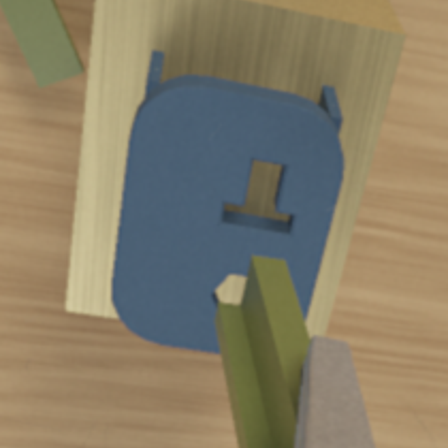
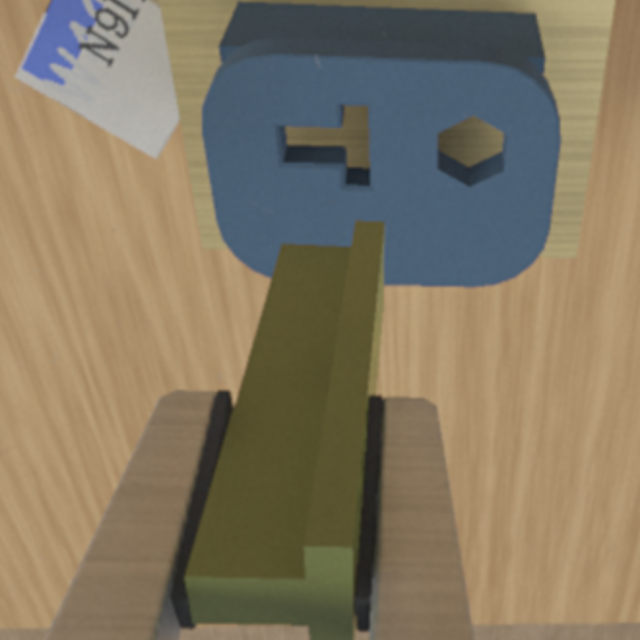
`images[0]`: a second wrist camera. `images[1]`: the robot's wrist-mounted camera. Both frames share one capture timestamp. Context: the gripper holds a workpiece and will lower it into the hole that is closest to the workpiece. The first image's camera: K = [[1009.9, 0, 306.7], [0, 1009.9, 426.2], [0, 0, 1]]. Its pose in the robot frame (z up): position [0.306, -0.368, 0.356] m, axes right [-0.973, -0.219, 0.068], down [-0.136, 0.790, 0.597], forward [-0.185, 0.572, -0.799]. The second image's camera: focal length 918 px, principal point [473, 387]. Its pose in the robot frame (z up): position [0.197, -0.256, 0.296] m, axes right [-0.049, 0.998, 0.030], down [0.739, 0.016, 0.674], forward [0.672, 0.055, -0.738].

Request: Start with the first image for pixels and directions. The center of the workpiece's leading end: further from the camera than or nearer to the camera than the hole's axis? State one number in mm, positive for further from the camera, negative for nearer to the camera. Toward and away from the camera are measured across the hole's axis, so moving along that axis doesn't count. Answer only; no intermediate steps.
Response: 4.1

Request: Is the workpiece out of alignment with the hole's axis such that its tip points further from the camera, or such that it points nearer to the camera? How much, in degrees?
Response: Nearer, 1.5 degrees

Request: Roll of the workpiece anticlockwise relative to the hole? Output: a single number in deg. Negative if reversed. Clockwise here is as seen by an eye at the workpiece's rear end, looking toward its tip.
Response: -1.3
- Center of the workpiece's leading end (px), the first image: [259, 292]
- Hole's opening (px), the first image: [262, 197]
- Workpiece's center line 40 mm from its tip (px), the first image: [291, 409]
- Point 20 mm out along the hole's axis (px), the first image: [265, 236]
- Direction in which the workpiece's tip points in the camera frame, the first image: [-0.17, -0.61, 0.78]
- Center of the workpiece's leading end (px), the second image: [333, 265]
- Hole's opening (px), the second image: [325, 147]
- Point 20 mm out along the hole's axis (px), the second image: [314, 204]
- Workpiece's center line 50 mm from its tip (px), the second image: [294, 480]
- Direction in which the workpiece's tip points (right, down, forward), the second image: [-0.03, -0.59, 0.80]
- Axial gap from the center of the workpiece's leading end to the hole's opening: 36.3 mm
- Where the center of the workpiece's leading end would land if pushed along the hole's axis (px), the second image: [349, 152]
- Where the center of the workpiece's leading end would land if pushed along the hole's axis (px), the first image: [255, 214]

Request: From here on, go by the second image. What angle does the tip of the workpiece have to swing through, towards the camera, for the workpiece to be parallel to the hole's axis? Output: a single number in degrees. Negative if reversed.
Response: 5.9

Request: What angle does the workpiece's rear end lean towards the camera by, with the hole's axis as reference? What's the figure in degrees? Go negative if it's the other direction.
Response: 5.9
